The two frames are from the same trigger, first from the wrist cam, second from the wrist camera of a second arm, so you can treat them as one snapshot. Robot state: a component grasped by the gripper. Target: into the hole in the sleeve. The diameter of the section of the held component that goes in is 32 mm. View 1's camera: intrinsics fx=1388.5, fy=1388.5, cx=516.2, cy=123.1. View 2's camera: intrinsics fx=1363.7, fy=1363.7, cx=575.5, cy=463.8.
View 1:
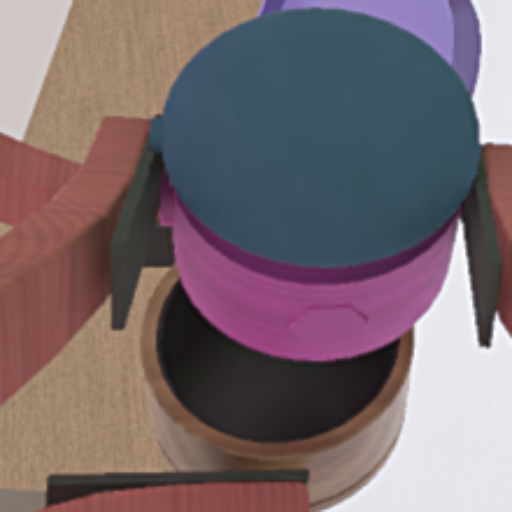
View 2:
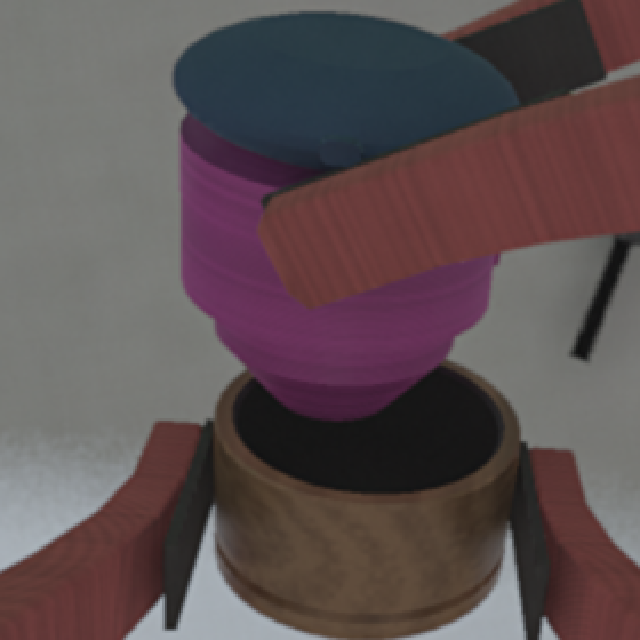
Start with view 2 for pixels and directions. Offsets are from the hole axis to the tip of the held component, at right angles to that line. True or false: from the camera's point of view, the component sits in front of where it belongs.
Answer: False

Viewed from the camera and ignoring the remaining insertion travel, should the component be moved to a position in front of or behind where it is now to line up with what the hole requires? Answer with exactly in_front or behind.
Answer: in_front

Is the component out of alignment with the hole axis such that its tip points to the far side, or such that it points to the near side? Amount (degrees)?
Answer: Near side, 2°

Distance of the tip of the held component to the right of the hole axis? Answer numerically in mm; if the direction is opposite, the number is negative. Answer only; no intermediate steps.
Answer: -5.4

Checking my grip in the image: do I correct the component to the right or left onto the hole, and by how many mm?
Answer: Right, 5.4 mm
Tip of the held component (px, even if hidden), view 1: (311, 296)
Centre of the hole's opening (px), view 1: (279, 331)
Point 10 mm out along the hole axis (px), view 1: (279, 297)
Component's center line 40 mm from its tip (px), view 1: (323, 140)
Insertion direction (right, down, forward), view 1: [-0.13, 0.62, 0.78]
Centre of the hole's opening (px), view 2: (370, 416)
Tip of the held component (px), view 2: (332, 390)
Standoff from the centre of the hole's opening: 0.5 mm
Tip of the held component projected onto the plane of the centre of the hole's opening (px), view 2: (332, 393)
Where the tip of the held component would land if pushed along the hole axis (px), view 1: (311, 298)

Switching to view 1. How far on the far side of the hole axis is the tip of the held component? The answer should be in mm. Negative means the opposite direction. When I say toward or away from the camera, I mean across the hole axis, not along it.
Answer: 5.7

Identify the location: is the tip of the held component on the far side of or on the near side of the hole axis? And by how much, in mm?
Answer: Far side, 5.7 mm
